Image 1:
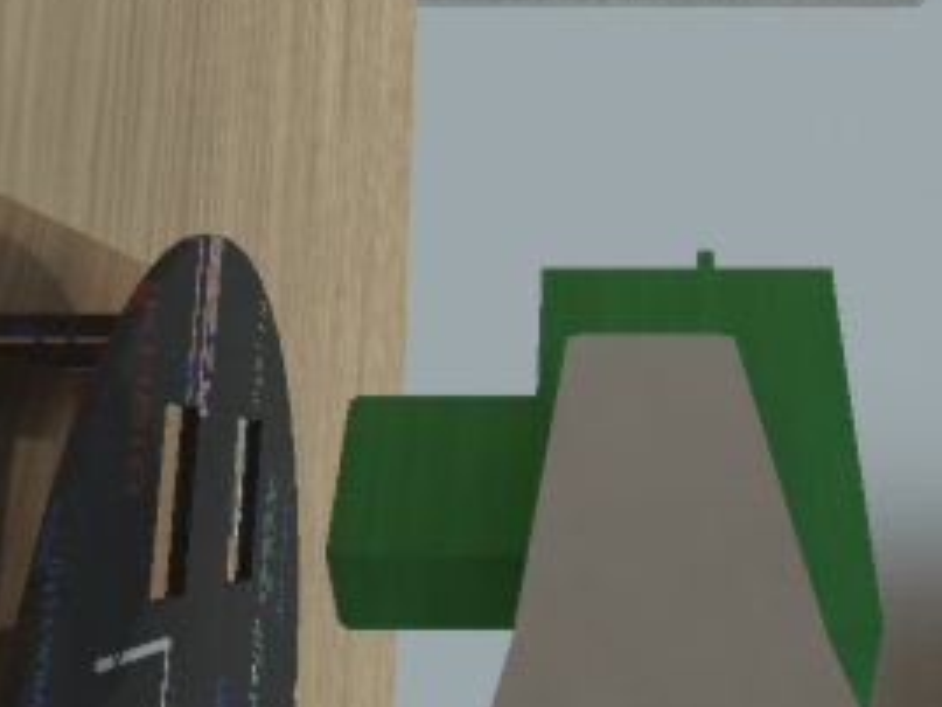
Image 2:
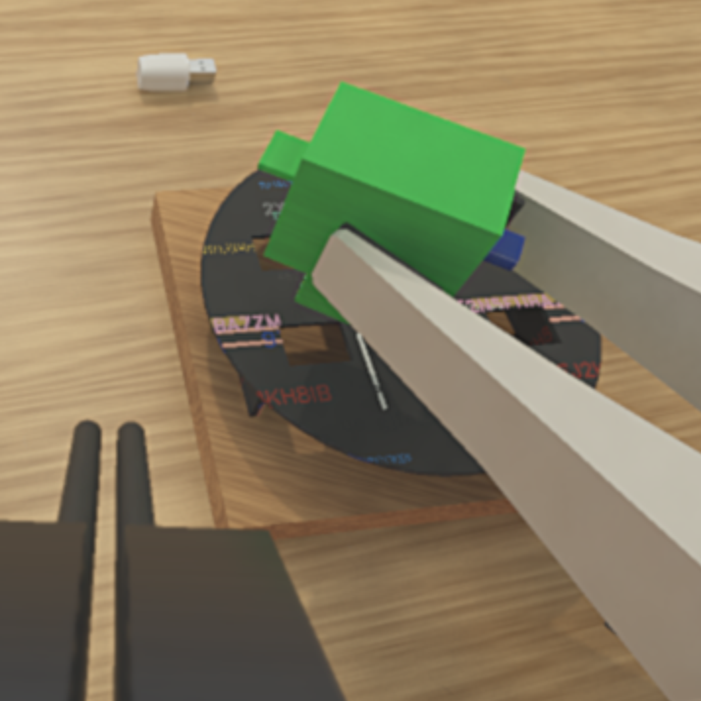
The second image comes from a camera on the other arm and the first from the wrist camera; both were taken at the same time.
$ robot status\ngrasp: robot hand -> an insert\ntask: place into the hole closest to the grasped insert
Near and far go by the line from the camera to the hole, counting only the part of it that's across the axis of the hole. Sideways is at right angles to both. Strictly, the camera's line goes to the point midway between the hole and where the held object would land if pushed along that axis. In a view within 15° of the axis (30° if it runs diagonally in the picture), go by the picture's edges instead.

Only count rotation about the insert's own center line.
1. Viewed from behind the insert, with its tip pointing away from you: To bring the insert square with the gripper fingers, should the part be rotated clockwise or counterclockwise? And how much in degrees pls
Clockwise, 18°
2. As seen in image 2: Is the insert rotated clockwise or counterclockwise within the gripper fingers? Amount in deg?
Counterclockwise, 18°
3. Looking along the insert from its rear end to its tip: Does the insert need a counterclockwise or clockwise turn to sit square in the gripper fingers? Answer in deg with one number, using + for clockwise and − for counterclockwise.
18
